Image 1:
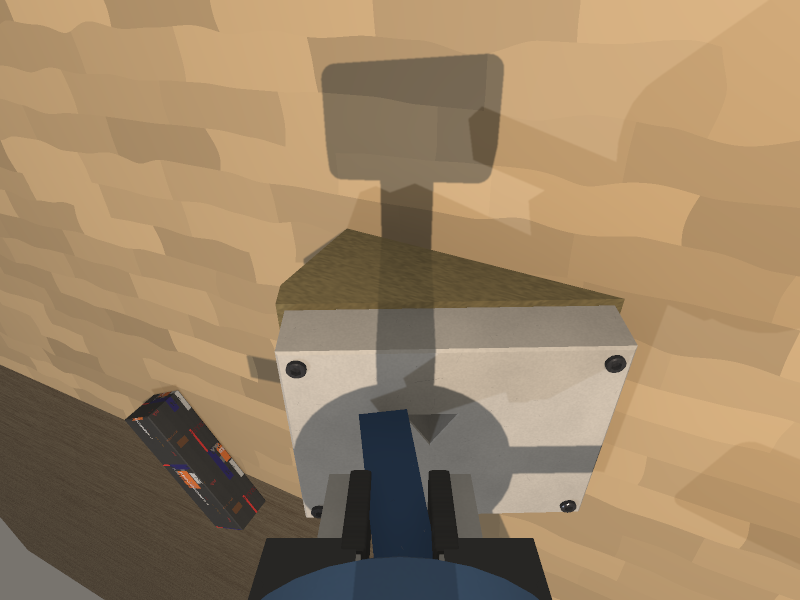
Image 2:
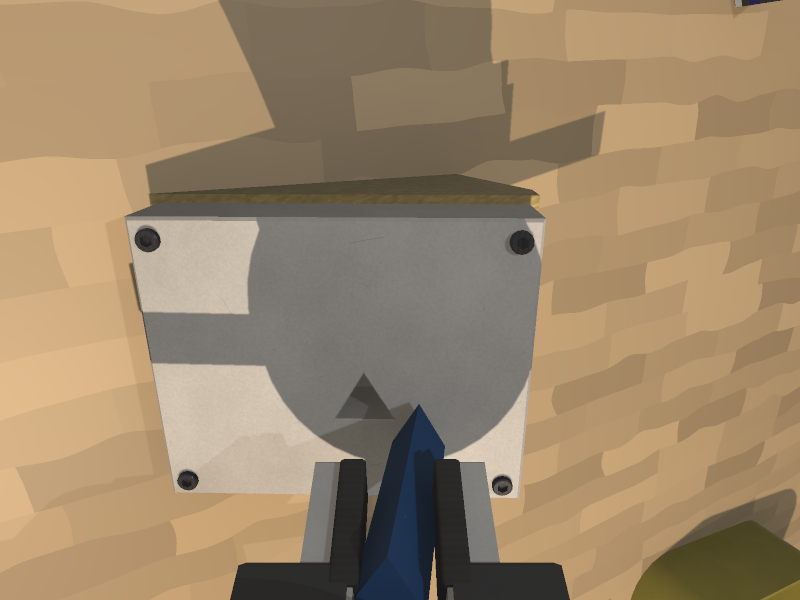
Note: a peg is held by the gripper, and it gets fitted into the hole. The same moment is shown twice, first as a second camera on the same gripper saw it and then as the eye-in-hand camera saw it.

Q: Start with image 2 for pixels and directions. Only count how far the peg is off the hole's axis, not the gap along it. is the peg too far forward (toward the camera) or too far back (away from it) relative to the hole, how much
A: too far back, 4.9 mm
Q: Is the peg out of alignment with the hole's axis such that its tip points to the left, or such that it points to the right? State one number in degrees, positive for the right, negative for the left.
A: 6.7
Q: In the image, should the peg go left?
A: Yes
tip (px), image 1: (383,420)
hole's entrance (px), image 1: (431,425)
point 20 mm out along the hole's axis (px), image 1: (436,481)
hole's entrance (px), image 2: (364,404)
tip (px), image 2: (418,430)
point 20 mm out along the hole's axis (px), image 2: (356,449)
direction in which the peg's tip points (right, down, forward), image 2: [0.14, -0.34, 0.93]
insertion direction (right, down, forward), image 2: [0.02, -0.35, 0.94]
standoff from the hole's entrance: 3.0 mm
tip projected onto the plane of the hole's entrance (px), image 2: (418,424)
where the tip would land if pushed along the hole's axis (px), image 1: (383,413)
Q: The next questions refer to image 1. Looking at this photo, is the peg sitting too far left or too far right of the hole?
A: It's sitting too far left.
